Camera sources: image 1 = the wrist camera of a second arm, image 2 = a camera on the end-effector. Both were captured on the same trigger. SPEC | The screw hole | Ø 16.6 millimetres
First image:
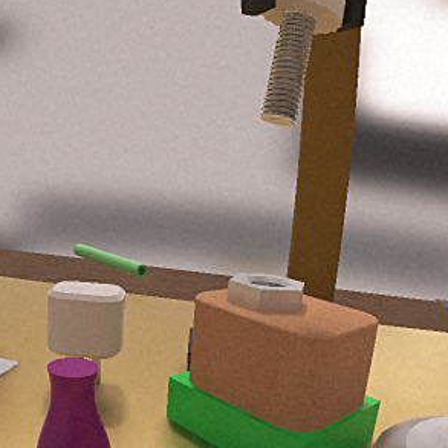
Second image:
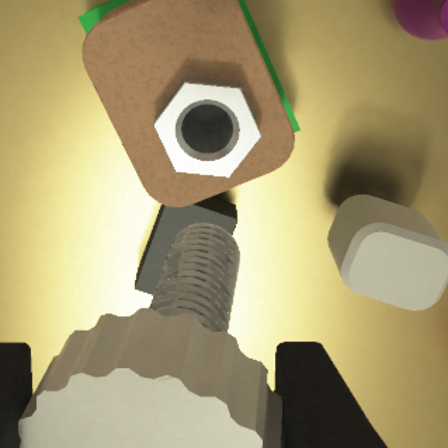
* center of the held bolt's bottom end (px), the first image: [277, 121]
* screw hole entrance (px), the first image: [267, 281]
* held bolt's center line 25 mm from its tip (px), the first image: [288, 68]
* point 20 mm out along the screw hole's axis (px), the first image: [273, 234]
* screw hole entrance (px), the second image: [207, 130]
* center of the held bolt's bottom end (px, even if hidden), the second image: [206, 252]
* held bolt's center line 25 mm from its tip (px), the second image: [188, 318]
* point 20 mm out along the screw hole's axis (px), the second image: [207, 150]
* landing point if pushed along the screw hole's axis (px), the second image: [204, 156]
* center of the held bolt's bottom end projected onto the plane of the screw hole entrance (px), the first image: [260, 276]

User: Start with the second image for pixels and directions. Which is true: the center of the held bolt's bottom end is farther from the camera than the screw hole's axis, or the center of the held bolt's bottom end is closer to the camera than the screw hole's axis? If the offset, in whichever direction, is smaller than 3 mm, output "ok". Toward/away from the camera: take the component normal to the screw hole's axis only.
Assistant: farther

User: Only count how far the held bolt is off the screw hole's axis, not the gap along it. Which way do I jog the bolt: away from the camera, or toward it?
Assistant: toward

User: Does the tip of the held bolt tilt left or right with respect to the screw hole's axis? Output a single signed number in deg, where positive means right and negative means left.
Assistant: 8

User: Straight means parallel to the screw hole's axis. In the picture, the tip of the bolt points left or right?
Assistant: right

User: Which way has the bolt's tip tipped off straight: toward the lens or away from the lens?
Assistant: Toward the lens, by 3°.

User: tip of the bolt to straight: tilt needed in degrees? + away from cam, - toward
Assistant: +3°

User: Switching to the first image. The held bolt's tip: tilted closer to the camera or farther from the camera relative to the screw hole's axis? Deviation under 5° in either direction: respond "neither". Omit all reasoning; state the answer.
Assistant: closer

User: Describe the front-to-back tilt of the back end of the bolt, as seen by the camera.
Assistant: Leaning away from the camera

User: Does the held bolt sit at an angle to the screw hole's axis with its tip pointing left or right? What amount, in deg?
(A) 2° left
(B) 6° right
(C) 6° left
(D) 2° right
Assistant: C

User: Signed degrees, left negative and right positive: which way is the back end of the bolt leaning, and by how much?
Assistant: +6°
